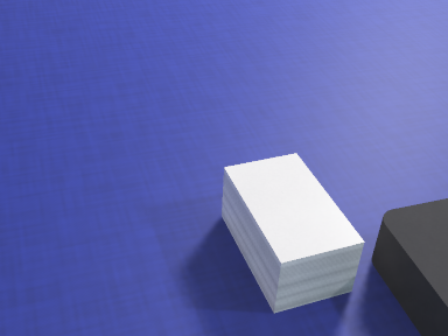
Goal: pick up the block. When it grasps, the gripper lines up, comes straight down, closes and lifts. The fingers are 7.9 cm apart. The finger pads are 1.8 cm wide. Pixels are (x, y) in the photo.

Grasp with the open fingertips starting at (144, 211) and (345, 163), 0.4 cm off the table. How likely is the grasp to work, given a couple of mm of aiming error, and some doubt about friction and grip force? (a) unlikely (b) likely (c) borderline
c
